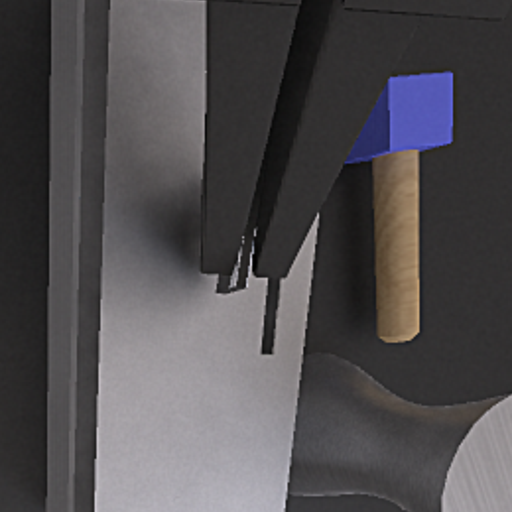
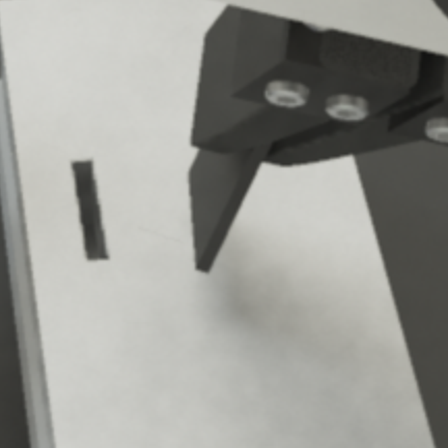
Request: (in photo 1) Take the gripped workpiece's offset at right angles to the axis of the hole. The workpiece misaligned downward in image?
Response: No

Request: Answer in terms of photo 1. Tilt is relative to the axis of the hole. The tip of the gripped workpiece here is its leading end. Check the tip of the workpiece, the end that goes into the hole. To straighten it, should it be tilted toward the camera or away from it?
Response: Toward the camera

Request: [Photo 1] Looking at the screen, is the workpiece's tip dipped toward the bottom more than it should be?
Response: Yes

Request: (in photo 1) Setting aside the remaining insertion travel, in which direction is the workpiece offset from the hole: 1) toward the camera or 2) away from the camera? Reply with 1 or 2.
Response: 1

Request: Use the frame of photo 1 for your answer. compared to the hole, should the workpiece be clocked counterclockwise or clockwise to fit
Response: counterclockwise

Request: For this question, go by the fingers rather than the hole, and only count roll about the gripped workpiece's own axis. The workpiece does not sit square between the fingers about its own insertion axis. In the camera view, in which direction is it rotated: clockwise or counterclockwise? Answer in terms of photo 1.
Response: Clockwise

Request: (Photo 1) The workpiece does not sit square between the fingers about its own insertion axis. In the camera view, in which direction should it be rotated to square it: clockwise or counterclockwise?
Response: Counterclockwise
